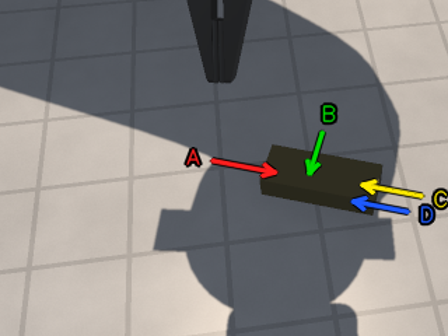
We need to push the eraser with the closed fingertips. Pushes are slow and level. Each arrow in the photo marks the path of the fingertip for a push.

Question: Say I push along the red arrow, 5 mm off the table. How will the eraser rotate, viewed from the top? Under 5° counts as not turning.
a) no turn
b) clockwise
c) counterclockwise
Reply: a
